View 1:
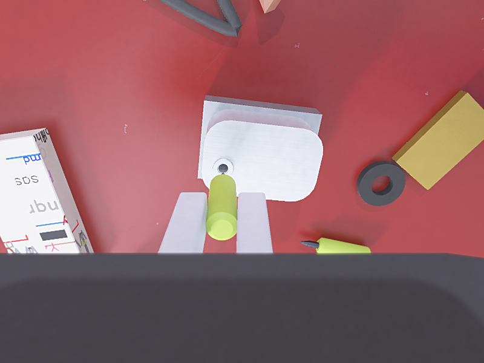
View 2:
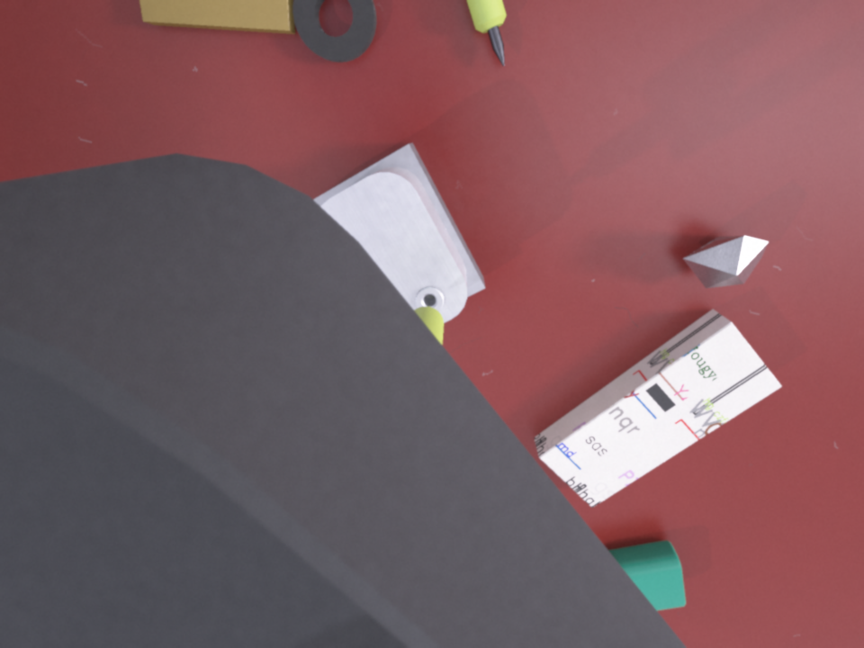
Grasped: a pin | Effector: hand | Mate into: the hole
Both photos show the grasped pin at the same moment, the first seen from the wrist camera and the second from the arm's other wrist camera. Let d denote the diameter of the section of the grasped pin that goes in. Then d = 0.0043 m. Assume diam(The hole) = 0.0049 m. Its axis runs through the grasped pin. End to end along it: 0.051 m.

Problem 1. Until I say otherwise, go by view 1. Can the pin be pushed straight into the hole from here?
Yes. It's lined up and straight, so guide it straight in.

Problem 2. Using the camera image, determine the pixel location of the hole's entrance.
(223, 168)

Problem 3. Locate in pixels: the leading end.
(223, 173)

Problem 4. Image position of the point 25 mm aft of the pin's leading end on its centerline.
(222, 195)

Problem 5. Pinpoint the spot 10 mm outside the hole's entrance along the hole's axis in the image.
(223, 176)

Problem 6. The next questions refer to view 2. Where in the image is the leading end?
(428, 306)

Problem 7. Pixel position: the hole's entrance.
(429, 301)

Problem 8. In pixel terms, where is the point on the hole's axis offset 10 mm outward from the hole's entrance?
(428, 310)

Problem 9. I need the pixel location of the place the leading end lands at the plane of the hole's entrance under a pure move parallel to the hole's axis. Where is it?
(429, 301)

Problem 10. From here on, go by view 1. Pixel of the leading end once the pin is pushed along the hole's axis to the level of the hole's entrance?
(223, 168)
